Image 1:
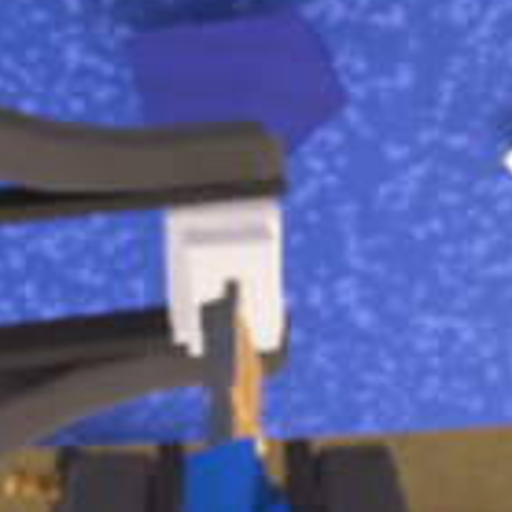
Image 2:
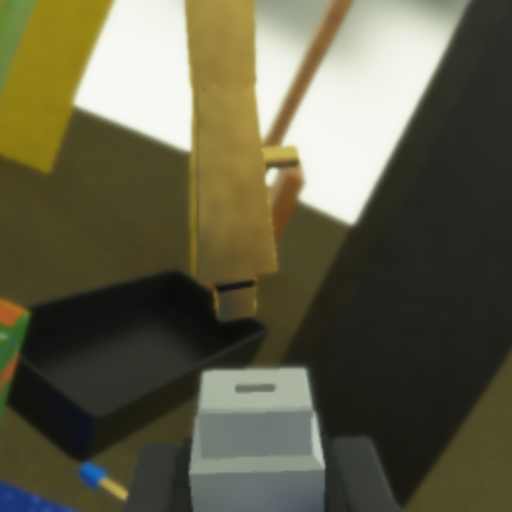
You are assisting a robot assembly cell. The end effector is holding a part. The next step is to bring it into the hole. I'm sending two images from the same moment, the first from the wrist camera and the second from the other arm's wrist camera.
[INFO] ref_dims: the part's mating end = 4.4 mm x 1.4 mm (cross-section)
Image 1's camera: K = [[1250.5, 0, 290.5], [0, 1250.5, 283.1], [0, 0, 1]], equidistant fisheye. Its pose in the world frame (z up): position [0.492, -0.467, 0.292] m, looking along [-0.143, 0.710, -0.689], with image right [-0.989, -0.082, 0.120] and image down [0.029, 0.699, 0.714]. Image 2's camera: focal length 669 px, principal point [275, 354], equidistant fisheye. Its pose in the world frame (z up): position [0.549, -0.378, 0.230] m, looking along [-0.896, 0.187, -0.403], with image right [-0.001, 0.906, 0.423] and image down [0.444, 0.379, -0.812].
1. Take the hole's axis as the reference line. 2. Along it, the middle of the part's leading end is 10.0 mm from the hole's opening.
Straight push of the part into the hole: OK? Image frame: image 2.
No. Tilt the part's tail end 5.1° farther from the camera, pivoting on its tip. Roll it 16.3° clockwise, as seen from its tail end. Move the part 2 mm right and 1 mm farther from the camera. Then push it straight in.

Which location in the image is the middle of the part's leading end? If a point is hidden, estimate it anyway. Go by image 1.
[229, 316]

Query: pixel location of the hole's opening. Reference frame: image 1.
[232, 298]

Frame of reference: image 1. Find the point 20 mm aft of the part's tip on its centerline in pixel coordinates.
[231, 392]

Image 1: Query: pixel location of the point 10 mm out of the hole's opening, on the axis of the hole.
[241, 331]

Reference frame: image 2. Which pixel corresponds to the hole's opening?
[254, 387]

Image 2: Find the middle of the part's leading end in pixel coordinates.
[236, 316]

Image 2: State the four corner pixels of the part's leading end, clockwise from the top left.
[216, 317], [253, 310], [256, 315], [219, 322]

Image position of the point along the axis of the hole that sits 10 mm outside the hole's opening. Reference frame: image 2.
[252, 311]

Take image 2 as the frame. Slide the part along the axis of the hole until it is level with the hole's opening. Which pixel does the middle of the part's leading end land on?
[239, 393]

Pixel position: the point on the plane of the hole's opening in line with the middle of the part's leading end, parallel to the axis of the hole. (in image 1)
[220, 284]

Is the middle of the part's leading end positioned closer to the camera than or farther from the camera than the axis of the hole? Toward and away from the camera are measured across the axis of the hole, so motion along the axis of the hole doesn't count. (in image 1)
closer

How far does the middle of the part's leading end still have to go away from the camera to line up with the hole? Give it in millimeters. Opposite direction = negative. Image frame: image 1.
2
